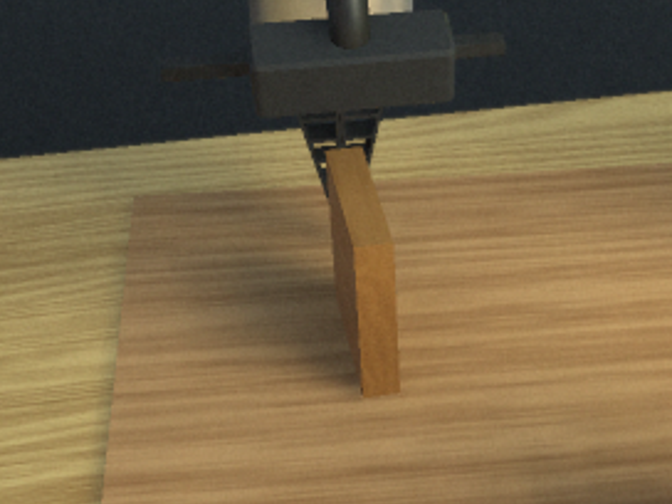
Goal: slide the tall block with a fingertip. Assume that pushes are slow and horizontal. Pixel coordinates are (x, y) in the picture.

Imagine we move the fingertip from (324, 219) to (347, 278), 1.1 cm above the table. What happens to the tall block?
It slides along with almost no turn.
